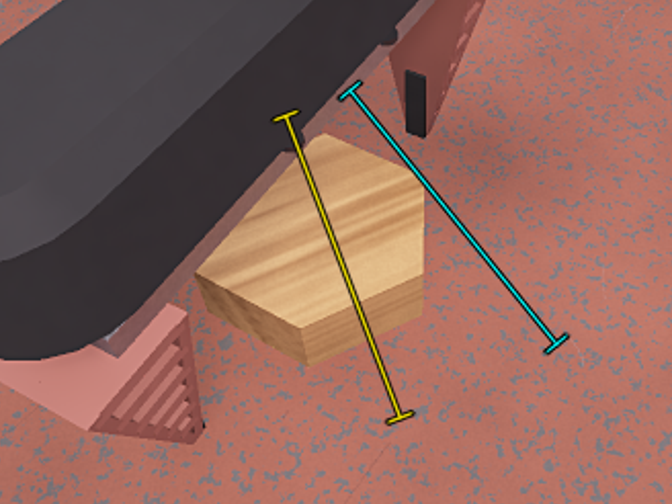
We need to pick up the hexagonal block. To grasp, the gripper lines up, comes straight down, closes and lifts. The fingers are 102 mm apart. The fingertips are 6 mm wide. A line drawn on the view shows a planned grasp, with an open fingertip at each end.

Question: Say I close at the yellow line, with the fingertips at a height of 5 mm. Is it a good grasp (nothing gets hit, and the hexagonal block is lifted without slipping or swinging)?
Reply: Yes.
